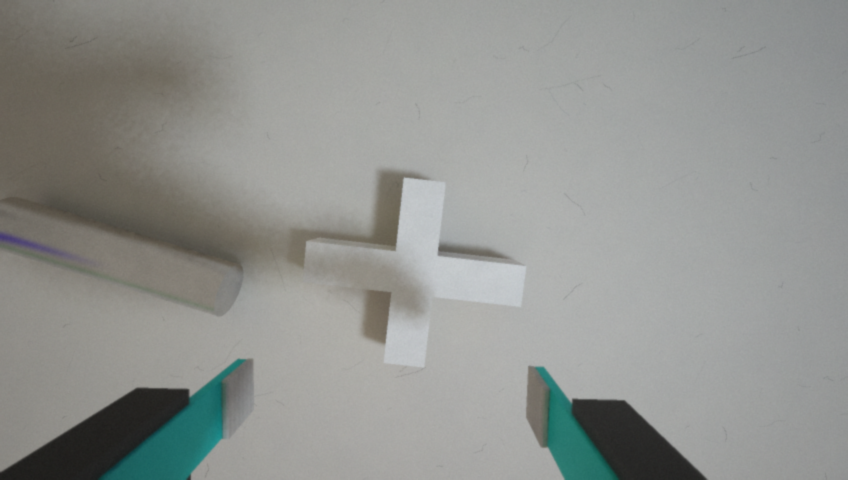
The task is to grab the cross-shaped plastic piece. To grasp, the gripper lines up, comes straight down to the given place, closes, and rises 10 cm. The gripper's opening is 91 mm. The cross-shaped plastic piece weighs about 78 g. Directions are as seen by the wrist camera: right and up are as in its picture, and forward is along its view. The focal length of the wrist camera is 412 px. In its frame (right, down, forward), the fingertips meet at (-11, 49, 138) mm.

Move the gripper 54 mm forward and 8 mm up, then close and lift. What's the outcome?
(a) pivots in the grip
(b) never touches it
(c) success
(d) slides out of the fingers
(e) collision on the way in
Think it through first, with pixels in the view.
Open fingertips: (303, 326) and (498, 331)
Their height above the table: 33 mm
Way in: clear.
Between the pads: nothing. They close 8 mm short of it.
Answer: b

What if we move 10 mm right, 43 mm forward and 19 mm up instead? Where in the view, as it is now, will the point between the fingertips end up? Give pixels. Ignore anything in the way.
(420, 308)

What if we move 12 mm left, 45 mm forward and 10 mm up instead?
(372, 328)
